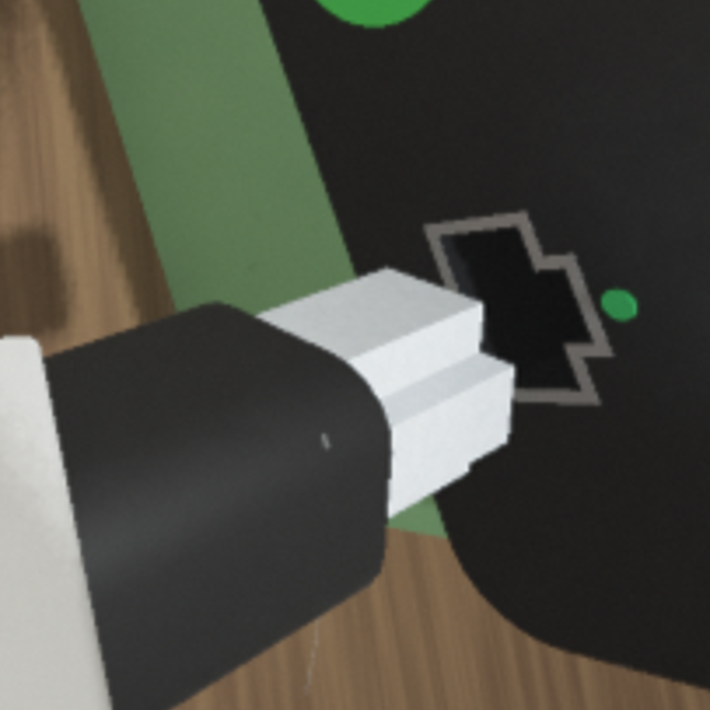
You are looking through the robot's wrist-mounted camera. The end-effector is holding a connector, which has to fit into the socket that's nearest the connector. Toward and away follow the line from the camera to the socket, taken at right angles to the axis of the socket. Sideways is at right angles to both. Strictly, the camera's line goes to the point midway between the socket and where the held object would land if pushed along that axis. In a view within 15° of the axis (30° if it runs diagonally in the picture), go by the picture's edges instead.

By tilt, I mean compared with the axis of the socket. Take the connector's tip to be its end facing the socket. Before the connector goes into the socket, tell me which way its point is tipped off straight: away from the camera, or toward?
Away
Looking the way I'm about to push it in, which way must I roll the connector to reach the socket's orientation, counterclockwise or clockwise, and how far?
Counterclockwise, 25°.
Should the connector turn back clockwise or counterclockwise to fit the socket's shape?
counterclockwise
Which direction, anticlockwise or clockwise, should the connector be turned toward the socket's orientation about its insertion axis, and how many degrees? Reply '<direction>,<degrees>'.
anticlockwise,25
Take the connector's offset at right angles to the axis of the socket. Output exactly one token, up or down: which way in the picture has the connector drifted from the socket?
down
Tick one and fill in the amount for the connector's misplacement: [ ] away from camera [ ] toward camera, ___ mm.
Toward camera, 2.0 mm
